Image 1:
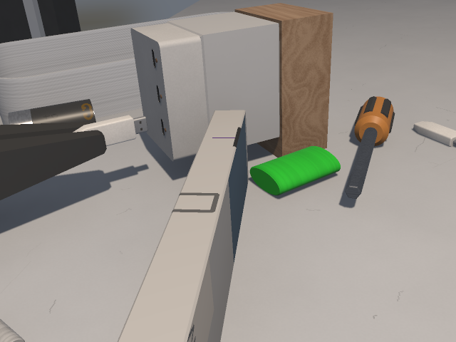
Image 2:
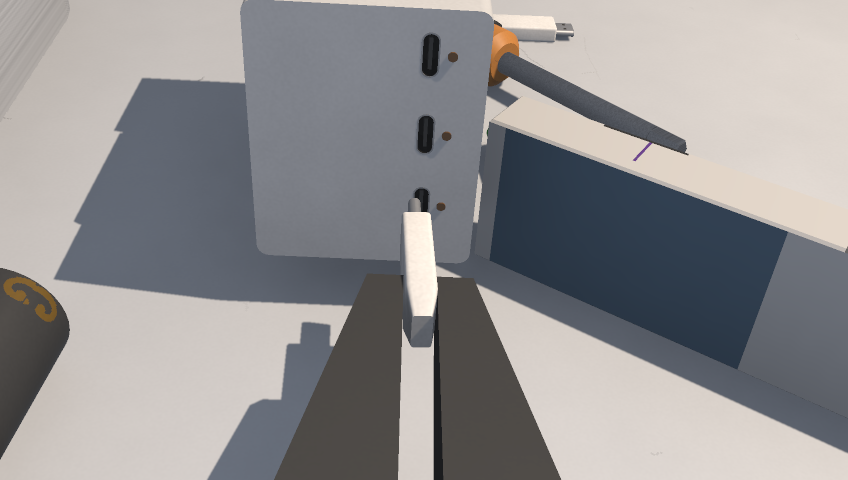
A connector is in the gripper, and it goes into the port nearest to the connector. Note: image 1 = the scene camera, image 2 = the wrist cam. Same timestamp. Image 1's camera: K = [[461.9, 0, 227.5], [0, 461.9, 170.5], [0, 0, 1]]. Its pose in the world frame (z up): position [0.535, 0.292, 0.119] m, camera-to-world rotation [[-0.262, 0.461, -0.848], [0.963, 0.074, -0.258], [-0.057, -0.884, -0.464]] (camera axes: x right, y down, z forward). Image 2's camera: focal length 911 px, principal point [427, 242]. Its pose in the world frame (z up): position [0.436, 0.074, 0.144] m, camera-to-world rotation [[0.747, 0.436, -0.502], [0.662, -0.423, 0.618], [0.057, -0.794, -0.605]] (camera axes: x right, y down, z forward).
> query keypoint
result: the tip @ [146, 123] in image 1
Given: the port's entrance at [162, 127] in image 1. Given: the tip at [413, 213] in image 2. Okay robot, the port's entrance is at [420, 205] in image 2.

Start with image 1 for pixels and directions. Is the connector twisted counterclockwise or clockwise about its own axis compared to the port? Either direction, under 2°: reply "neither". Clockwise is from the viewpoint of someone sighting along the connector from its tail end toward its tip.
neither
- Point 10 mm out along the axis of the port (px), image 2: [420, 232]
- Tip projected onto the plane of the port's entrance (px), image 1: [160, 120]
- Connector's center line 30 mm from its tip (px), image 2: [420, 309]

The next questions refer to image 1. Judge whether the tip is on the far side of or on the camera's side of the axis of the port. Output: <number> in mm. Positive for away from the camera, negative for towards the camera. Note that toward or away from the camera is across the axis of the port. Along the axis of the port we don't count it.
0.4

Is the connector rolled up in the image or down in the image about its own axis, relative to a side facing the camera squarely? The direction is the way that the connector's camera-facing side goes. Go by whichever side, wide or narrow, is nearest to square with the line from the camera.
Down

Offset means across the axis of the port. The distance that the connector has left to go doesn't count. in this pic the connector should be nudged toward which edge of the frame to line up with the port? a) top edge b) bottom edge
b

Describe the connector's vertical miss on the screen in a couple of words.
Too far up
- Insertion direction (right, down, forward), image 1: [0.89, -0.25, 0.37]
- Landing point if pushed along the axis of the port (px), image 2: [413, 192]

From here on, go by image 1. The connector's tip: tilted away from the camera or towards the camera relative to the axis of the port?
Away

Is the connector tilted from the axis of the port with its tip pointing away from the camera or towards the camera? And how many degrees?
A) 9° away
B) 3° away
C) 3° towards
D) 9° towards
B
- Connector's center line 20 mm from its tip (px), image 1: [107, 132]

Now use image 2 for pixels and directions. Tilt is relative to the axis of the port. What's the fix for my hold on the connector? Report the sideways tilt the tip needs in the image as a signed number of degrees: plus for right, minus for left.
3°

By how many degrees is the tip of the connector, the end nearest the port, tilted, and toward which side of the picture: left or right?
3° to the left
